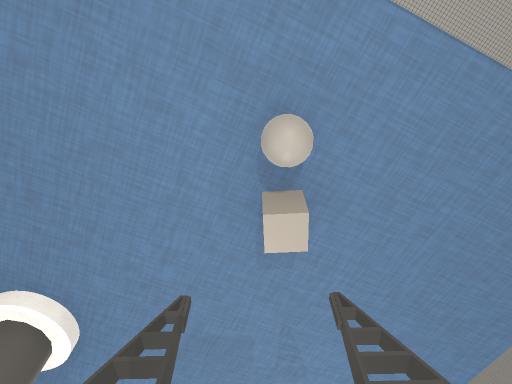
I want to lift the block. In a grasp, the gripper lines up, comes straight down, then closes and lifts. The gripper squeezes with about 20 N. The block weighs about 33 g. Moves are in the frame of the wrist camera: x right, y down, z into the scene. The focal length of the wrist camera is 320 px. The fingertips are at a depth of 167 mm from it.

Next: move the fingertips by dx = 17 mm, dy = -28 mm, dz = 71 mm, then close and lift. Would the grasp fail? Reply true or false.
false

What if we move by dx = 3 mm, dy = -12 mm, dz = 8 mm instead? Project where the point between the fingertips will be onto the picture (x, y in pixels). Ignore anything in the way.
(264, 270)

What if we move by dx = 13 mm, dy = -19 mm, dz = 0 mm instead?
(284, 259)

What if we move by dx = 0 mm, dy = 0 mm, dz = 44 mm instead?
(259, 275)

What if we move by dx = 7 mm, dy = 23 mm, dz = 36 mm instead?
(269, 314)
